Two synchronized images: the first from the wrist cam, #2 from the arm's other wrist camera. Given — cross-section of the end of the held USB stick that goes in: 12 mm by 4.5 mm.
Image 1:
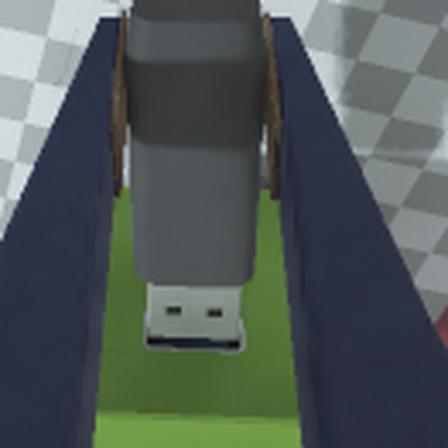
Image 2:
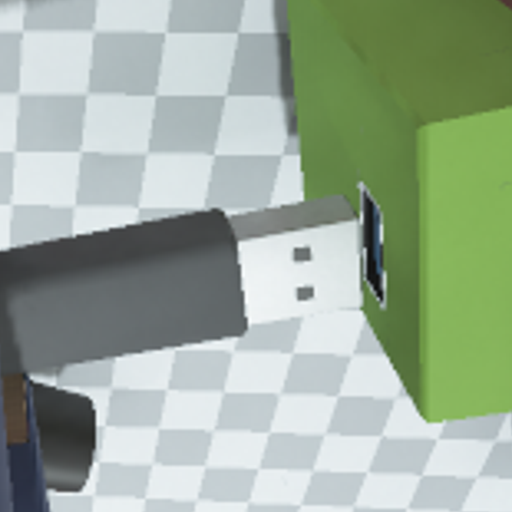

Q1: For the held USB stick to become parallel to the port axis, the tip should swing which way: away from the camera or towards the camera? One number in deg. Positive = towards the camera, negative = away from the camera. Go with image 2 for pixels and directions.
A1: 0
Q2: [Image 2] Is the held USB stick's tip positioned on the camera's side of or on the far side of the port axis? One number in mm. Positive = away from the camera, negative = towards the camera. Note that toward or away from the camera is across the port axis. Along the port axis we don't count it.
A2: -0.2
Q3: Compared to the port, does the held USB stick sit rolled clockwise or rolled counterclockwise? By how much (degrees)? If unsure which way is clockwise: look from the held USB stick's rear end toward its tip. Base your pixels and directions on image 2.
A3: 0 deg
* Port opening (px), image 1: (193, 331)
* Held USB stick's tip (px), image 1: (193, 323)
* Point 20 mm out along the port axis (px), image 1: (193, 230)
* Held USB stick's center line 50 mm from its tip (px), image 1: (195, 27)
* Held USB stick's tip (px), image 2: (354, 250)
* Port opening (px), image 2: (372, 245)
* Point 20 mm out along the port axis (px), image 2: (175, 282)
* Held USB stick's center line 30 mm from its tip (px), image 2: (67, 302)
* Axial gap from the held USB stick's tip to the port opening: 1.8 mm
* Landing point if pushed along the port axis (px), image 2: (373, 246)
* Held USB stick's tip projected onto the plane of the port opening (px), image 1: (193, 332)
